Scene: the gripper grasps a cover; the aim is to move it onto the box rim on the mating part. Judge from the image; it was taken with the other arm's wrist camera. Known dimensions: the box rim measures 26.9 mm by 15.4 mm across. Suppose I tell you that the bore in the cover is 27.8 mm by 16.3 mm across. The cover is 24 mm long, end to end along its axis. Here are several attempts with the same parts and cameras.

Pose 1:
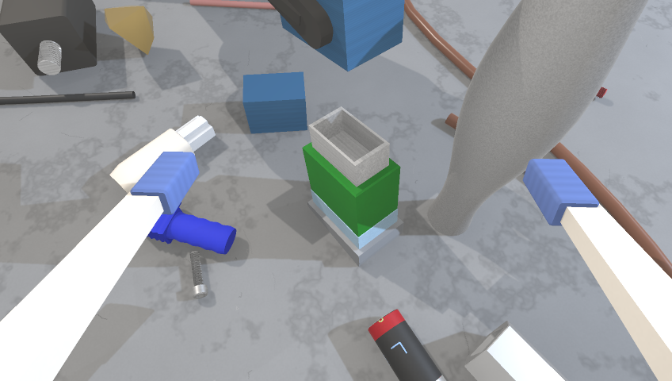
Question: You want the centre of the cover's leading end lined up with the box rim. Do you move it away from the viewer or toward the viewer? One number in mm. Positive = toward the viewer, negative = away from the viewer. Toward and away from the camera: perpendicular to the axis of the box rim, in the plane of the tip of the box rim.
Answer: 0.0
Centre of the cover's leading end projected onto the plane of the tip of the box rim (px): (347, 134)

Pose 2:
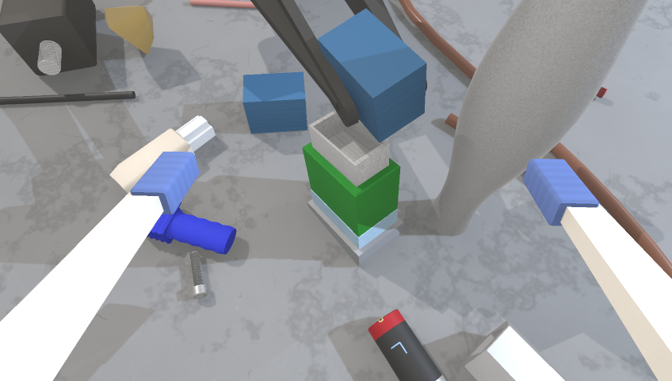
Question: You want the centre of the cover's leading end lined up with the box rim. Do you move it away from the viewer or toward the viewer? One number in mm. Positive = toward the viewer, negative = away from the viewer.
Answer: 8.7
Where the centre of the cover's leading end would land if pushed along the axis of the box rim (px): (376, 116)

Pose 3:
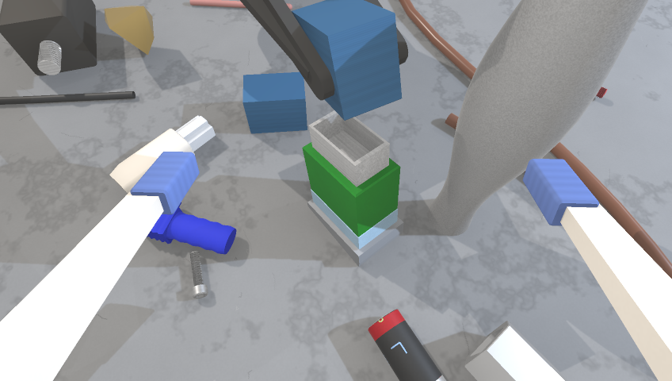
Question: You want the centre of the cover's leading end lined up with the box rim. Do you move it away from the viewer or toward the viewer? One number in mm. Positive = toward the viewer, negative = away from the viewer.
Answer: -0.4
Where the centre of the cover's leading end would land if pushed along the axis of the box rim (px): (354, 134)

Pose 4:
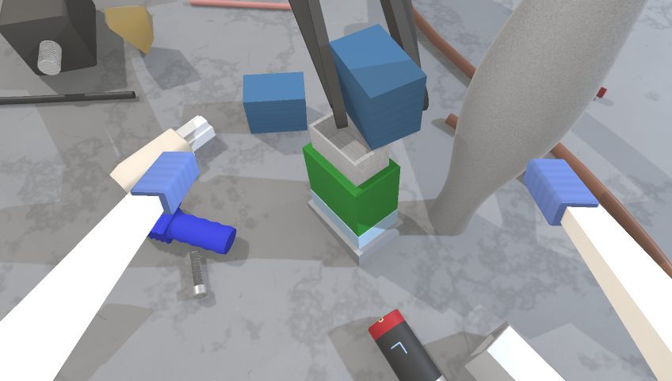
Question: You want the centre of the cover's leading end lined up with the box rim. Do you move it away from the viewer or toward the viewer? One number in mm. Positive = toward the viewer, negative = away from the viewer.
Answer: 8.4
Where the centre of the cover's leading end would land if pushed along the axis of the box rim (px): (376, 116)

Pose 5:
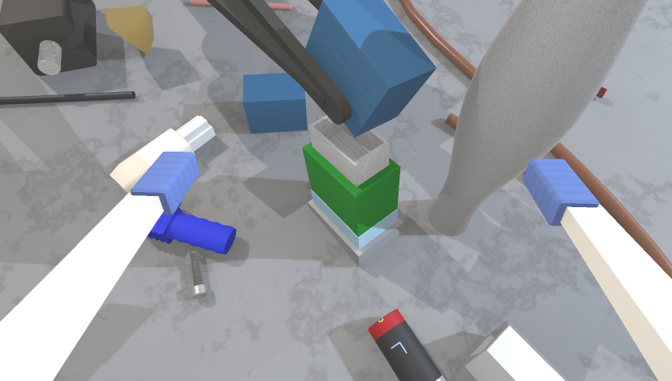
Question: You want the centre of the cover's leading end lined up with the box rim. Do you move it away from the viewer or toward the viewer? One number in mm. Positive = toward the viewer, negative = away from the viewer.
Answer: 1.3
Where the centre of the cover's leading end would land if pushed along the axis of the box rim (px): (351, 131)

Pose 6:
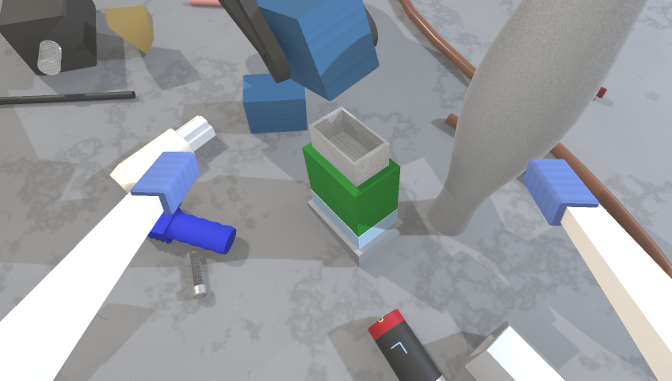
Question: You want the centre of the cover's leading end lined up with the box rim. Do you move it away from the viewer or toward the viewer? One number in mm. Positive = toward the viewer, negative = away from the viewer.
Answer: 3.1
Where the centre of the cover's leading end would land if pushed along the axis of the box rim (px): (333, 129)

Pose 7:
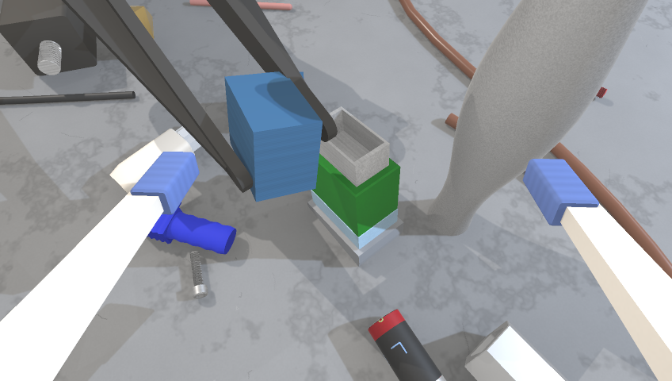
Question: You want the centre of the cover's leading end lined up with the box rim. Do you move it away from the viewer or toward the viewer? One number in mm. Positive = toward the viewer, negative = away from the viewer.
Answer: -13.0
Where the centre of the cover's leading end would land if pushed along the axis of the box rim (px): (274, 175)

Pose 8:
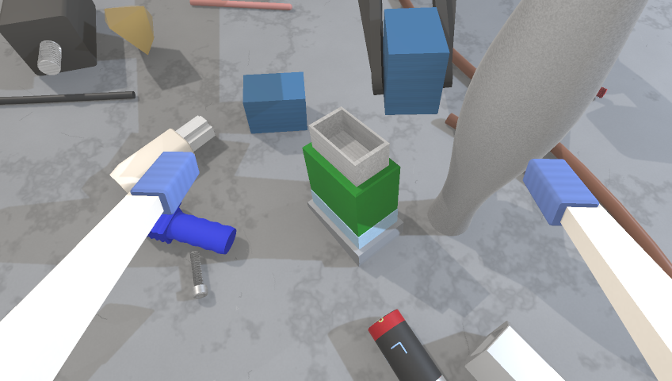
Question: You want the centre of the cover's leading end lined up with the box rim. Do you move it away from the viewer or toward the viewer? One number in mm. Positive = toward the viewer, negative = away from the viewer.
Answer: 22.3
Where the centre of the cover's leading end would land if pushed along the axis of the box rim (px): (407, 93)
